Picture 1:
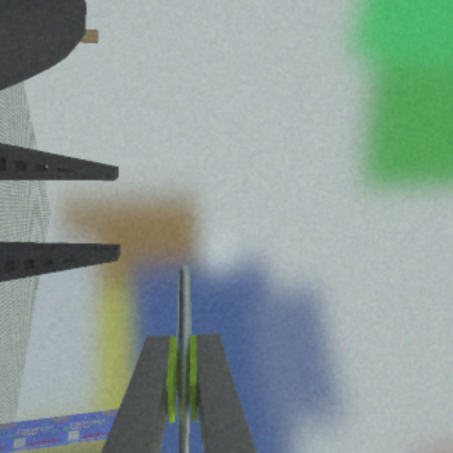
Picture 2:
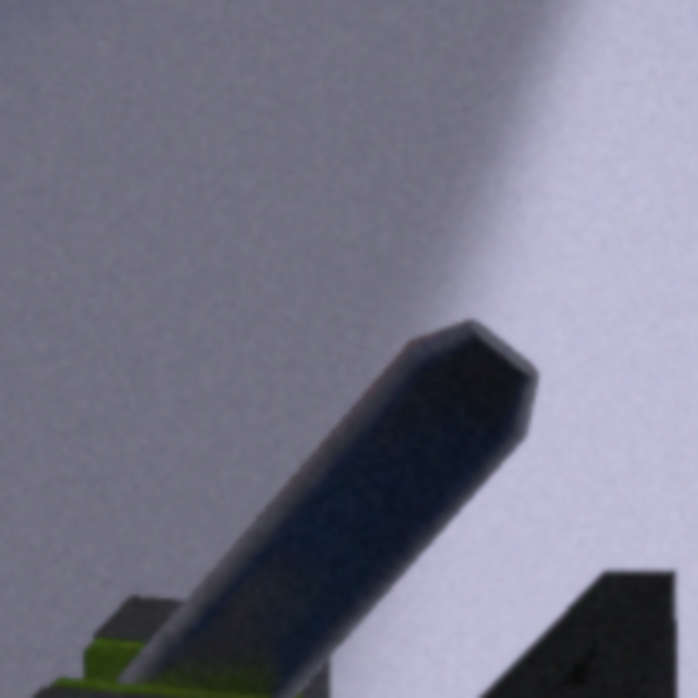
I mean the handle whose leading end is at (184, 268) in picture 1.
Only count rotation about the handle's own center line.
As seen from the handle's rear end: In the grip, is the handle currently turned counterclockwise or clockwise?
clockwise
